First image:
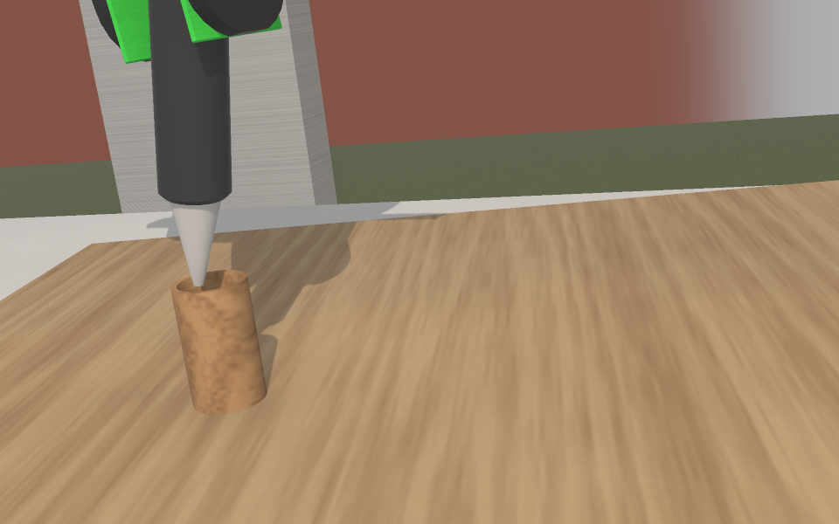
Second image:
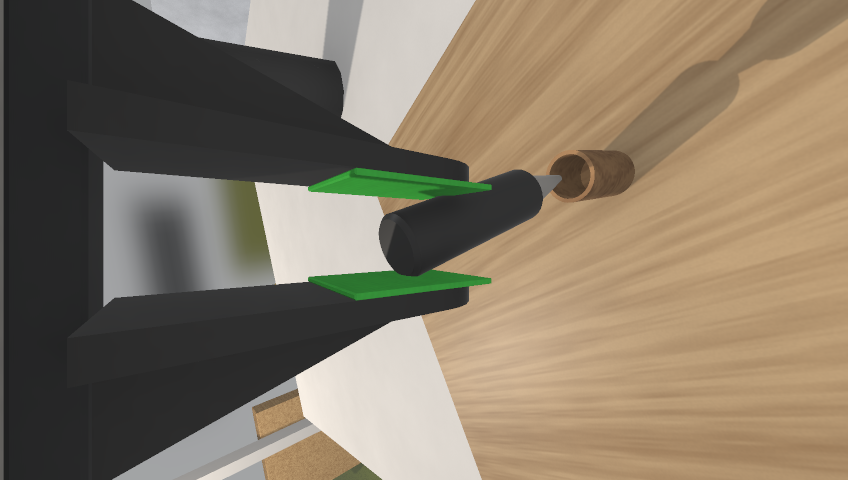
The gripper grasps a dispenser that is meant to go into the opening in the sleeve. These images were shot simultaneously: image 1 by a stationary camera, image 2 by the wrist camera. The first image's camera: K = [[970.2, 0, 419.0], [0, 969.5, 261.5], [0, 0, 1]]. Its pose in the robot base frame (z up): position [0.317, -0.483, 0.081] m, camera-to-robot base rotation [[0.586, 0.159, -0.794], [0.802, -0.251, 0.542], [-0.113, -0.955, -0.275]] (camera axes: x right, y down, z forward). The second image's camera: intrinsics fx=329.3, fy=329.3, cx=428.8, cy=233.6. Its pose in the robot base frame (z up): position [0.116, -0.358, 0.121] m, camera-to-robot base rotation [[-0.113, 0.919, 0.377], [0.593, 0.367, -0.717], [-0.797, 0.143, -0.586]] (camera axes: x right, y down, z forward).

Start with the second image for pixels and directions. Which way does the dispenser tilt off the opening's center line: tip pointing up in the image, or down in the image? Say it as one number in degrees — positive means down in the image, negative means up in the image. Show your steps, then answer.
Tip at (558, 178)
50 mm back along its center line: (438, 229)
If it were straight, that would be at (430, 188)
The difference has a component of 42.0 px down in the image
At about 4.51 px/mm, that's 42.0 / 4.51 = 9.3 mm
Its back end leans asin(9.3 / 50) = 11° that way, so its tip points up in the image
Answer: -11
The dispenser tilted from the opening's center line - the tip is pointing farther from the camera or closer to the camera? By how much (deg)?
Farther, 1 degree
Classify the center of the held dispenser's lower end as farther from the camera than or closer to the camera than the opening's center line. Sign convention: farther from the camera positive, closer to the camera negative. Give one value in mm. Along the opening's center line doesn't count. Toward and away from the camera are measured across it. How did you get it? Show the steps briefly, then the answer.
The second image: tip at (558, 178), opening at (568, 176)
The first image: tip at (198, 284), opening at (209, 281)
Let g be the gap along the axis, d the offset away from the second image's camera, and s the offset downward in the second image
s ≈ 0.3 mm
In the second image it looks 2.8 mm out along the axis: 0.51 g + 0.86 d = 2.8
In the first image it looks -0.2 mm out along the axis: 0.96 g - 0.17 d - 0.2 s = -0.2
Solving: g = 0.4 mm, d = 3.0 mm
Answer: 3.0
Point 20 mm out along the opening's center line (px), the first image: (192, 187)
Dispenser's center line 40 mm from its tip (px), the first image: (191, 89)
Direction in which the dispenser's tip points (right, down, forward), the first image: [-0.05, 0.93, 0.37]
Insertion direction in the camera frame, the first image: [0.11, 0.95, 0.27]
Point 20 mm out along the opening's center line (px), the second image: (527, 179)
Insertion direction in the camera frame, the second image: [0.80, -0.14, 0.59]
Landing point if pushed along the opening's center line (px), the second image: (559, 178)
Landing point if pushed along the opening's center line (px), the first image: (198, 286)
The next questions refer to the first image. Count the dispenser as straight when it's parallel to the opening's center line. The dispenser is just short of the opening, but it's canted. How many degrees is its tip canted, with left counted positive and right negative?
+8°
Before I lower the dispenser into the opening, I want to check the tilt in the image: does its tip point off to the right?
No
